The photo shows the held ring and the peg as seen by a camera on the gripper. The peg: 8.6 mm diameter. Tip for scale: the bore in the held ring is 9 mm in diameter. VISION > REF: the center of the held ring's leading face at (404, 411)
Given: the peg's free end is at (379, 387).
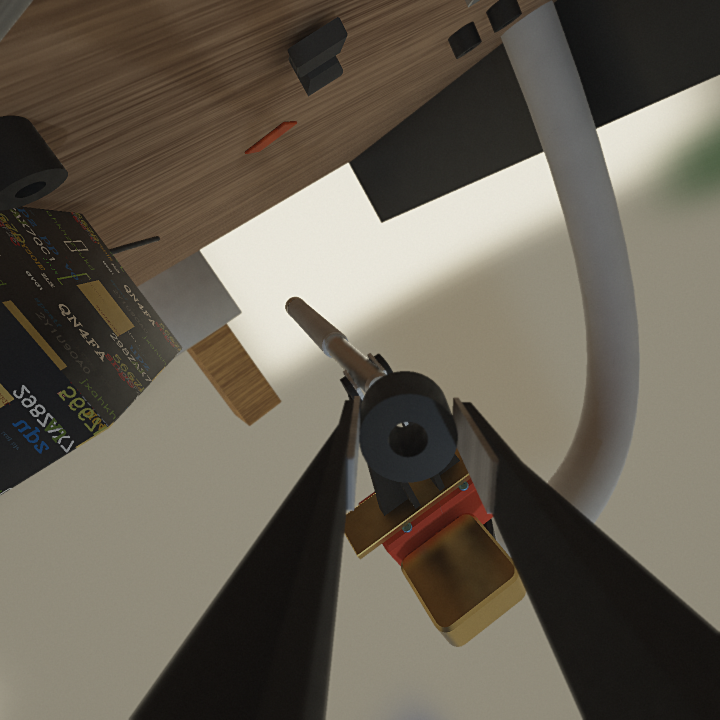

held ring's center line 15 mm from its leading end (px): (408, 438)
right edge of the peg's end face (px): (389, 385)
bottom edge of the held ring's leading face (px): (402, 449)
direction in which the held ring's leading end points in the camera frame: [0.03, -0.31, 0.95]

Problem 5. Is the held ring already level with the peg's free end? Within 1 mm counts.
no
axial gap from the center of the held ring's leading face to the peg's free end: 20.7 mm
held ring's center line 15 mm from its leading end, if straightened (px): (430, 436)
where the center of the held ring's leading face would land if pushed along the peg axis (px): (376, 384)

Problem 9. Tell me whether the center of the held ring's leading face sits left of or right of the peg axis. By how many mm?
left, 1.1 mm

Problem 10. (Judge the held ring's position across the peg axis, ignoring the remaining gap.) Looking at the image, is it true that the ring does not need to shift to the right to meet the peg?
No

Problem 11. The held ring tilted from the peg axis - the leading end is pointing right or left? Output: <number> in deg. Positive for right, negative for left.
20

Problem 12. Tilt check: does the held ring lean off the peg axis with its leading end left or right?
right

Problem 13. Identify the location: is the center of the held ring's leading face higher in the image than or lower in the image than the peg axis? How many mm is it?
higher, 1.0 mm

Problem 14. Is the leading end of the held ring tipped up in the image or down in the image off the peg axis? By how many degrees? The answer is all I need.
0 degrees
